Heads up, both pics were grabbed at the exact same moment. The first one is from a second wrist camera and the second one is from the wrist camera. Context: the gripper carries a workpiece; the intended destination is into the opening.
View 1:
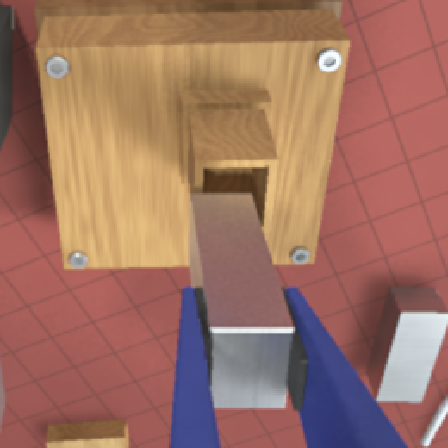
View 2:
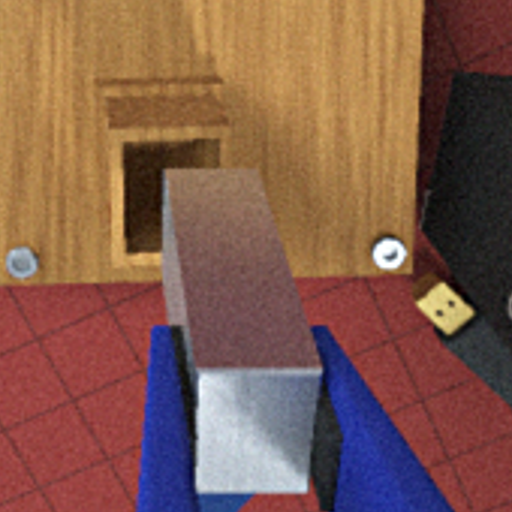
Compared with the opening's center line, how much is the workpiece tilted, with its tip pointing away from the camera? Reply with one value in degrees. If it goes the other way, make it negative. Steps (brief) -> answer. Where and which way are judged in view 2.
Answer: Tip at (207, 217)
30 mm back along its center line: (232, 331)
If it were straight, that would be at (234, 294)
The difference has a component of 36.6 px farther from the camera
At about 6.79 px/mm, that's 36.6 / 6.79 = 5.4 mm
Its rear end leans asin(5.4 / 30) = 10° that way, so its tip points closer to the camera
So: -10
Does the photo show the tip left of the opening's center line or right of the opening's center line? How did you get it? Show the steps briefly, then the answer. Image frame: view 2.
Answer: Tip at (207, 217), opening at (171, 197)
Gap along the axis ≈ 10.4 mm
Pushed straight in, it lands at (200, 196)
Its miss has a component of 28.0 px right
Scale that way ≈ 5.74 px/mm
Offset = 28.0 / 5.74 = 4.9 mm
So: Right
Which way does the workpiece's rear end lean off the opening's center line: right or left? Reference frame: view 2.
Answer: Left
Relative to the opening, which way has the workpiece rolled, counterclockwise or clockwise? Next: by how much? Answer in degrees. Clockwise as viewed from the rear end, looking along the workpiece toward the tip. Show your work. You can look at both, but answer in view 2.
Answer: Across its tip, its midline runs from (165, 217) to (249, 217)
Matched to the opening, that would run from (165, 218) to (250, 216)
So it's rolled about 2° clockwise
So: Clockwise, 2 deg
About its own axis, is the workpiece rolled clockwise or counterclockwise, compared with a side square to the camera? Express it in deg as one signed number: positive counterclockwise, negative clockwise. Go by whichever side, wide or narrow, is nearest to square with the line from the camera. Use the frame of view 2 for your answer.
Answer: -13
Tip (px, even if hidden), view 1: (218, 225)
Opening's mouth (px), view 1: (234, 198)
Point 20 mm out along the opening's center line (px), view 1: (244, 253)
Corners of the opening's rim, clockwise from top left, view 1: (203, 168), (269, 166), (263, 226), (201, 228)
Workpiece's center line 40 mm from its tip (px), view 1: (241, 334)
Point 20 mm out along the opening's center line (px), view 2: (182, 239)
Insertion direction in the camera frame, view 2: [0.00, -0.21, 0.98]
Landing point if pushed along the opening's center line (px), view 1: (214, 198)
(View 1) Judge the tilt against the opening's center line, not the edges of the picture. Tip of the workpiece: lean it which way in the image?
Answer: Right
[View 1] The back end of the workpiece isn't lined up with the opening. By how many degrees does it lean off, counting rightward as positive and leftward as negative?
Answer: +2°
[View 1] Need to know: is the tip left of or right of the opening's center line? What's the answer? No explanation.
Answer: Left
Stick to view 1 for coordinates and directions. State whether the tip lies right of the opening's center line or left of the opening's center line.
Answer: Left
